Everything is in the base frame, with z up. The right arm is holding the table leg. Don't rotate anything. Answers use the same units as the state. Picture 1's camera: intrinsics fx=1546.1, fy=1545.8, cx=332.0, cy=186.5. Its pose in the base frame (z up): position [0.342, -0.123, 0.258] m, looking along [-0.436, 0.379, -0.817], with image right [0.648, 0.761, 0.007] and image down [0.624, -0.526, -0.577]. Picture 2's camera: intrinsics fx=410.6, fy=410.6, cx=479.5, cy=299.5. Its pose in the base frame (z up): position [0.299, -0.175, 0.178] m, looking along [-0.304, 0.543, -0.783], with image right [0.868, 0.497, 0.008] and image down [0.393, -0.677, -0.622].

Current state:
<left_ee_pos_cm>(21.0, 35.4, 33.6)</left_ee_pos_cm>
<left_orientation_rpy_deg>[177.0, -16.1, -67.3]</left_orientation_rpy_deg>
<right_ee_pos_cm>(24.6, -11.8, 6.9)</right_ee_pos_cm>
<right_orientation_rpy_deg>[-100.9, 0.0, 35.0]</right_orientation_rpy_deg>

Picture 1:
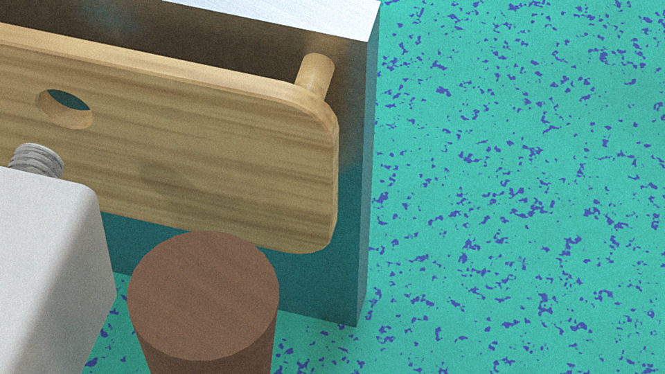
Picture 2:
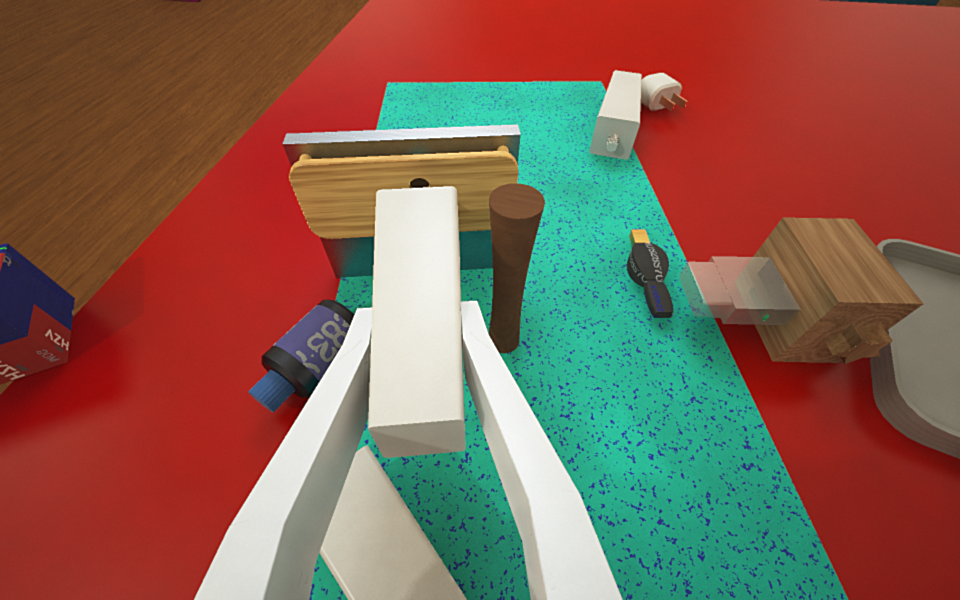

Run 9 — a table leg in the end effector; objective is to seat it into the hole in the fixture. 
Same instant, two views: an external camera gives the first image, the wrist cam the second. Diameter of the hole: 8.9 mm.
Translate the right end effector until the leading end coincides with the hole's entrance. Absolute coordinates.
(23.9, -10.9, 6.7)

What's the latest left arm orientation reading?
[177.0, -16.1, -67.3]
